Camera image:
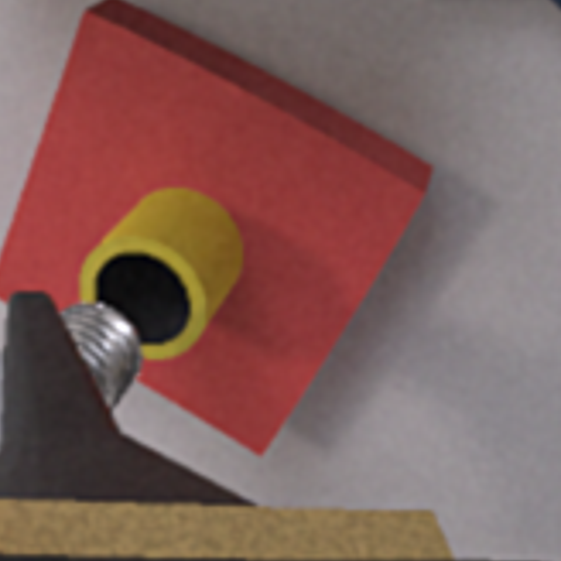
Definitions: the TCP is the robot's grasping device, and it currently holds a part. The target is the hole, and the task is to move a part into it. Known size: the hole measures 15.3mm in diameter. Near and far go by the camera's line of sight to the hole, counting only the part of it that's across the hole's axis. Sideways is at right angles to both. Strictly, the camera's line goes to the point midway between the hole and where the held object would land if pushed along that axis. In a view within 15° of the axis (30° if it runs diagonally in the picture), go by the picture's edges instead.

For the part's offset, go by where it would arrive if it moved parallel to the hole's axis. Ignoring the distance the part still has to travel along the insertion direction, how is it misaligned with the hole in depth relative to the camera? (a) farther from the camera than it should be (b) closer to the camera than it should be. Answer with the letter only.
a
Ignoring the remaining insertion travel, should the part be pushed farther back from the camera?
No.
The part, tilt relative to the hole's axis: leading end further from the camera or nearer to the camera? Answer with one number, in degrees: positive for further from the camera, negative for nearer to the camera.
0.0
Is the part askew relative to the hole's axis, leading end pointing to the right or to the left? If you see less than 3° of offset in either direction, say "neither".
neither
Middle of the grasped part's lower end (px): (97, 345)
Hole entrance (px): (141, 299)
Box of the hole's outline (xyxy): [93, 250, 191, 345]
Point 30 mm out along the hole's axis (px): (54, 406)
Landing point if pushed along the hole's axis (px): (134, 300)
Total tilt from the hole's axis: 0.0°
